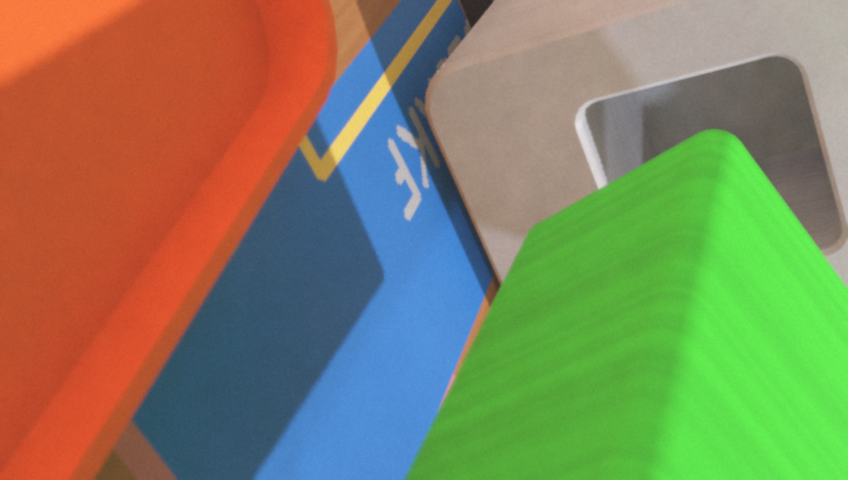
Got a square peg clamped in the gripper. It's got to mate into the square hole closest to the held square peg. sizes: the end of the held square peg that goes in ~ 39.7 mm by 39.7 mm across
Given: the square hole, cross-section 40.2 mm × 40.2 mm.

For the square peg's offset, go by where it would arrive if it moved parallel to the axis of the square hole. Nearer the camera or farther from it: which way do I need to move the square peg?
Farther from it.
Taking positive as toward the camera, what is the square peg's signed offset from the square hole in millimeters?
+1 mm
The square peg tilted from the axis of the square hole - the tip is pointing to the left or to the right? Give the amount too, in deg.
right, 1°
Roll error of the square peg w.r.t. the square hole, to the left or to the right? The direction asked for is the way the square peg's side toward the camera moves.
left
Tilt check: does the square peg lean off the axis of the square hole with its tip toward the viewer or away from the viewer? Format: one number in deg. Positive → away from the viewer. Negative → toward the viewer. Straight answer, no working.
0
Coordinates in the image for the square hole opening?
(709, 178)
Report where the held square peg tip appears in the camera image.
(686, 272)
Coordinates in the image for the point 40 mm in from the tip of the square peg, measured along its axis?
(644, 441)
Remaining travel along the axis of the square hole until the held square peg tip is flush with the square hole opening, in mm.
33 mm
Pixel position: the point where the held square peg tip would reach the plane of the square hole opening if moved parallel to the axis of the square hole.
(707, 172)
